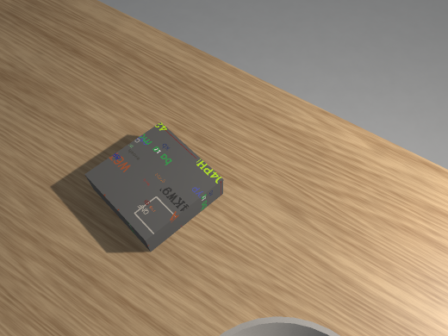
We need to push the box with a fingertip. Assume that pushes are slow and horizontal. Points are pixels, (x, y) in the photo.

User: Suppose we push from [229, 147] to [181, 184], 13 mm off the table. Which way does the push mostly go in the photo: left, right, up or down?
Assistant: left

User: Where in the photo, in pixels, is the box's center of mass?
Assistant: [155, 184]

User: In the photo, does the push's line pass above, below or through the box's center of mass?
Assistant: Below it

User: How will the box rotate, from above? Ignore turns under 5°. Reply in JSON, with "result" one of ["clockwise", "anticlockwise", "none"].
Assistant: {"result": "clockwise"}
